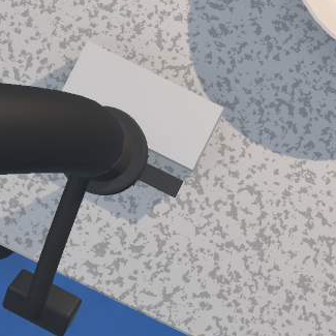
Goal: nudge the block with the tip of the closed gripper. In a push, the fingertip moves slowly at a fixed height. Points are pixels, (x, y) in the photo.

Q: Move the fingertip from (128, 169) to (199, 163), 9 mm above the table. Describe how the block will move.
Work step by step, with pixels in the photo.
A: In the photo, it goes mostly right.
The center of mass is at (141, 107).
The push's line passes below the center of mass.
Pushing right, below the center of mass, turns it counterclockwise.
Answer: It slides, and turns counterclockwise by about 10° (seen from above).
